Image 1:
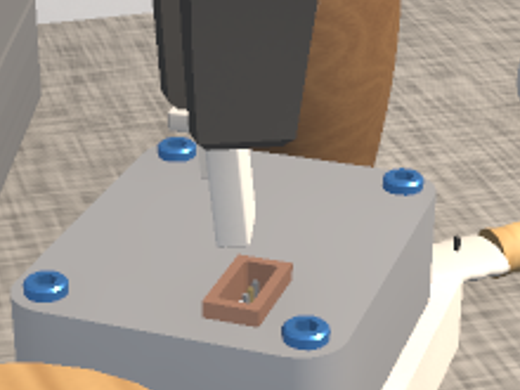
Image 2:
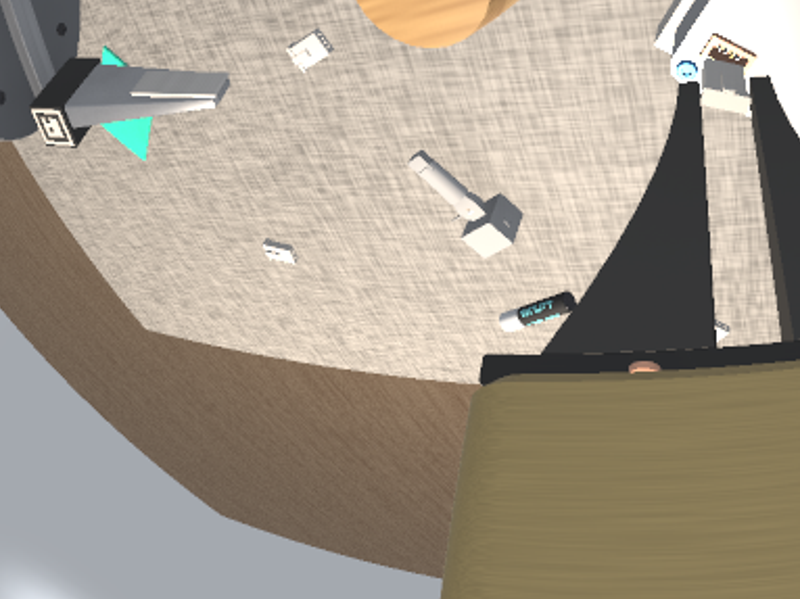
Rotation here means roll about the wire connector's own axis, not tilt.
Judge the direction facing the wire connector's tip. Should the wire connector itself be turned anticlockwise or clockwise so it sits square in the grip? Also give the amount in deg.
19° clockwise
